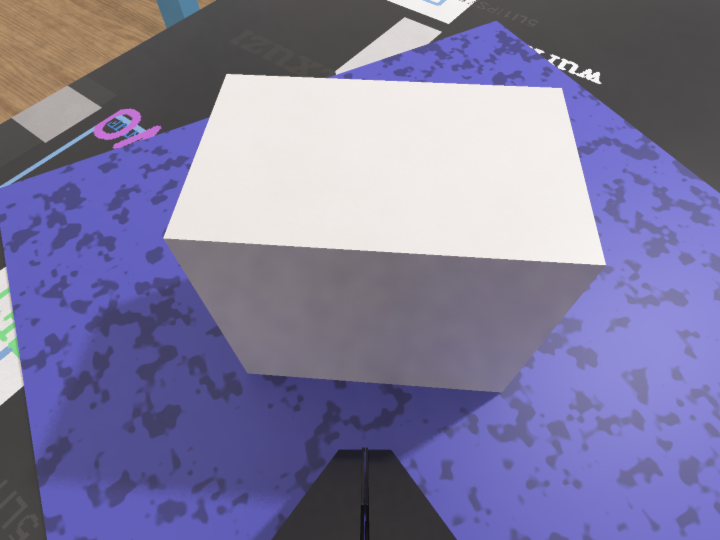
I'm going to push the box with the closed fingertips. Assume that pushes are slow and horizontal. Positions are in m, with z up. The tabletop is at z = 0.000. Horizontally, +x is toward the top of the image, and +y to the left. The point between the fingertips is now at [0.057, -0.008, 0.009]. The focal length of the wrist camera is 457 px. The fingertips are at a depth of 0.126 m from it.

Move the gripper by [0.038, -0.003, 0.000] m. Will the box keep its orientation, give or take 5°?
Yes.
